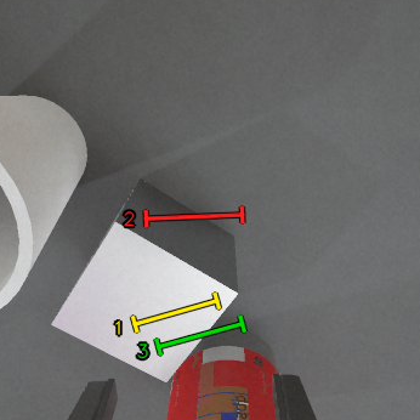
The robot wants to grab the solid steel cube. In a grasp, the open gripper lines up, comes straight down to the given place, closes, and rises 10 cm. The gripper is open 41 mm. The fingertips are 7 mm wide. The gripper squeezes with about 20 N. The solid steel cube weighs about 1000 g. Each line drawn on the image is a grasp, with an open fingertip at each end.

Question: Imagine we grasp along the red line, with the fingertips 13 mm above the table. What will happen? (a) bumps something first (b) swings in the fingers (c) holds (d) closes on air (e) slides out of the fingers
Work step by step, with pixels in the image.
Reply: Open fingertips: (146, 218) and (242, 214)
Way in: a finger hits the solid steel cube at (127, 266).
Answer: a
